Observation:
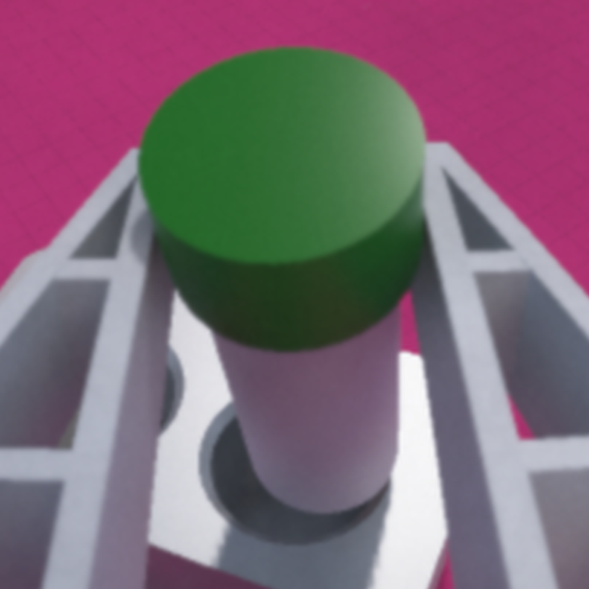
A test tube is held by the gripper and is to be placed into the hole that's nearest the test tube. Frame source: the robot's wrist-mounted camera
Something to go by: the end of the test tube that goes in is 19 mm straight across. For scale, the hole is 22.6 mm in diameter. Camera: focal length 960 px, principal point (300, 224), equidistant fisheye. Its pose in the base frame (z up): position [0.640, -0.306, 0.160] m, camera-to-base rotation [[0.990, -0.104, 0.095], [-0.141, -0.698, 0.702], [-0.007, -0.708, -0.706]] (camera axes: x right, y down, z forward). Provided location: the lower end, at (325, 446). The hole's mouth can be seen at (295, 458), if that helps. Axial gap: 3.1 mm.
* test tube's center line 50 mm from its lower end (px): (288, 200)
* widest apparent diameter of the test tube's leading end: 134 px
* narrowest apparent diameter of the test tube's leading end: 120 px
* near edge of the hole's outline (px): (294, 534)
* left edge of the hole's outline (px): (209, 457)
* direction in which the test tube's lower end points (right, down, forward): [0.08, 0.61, 0.79]
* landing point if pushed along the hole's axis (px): (325, 458)
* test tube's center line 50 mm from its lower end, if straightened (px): (332, 144)
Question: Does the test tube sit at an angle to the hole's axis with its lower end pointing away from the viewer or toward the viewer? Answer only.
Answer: away
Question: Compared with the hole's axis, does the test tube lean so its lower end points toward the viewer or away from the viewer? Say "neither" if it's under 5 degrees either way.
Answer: away
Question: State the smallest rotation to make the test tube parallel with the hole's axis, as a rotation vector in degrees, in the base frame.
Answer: [-7, 5, 0]
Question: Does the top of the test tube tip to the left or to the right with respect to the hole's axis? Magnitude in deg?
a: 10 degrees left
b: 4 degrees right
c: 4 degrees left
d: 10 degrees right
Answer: c
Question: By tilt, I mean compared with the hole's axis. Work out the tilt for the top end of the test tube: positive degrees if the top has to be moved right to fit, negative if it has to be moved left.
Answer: +4°
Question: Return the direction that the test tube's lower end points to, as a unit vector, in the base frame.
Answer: [0.10, 0.12, -0.99]
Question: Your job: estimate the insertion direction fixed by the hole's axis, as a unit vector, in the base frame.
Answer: [0.00, 0.00, -1.00]
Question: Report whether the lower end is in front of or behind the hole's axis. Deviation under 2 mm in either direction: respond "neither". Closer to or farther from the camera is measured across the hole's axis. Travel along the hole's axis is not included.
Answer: neither
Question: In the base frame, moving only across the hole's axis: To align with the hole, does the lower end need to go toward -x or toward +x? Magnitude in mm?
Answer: -x, 3.8 mm
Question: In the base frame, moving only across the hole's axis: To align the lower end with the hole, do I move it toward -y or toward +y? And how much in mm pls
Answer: +y, 0.7 mm
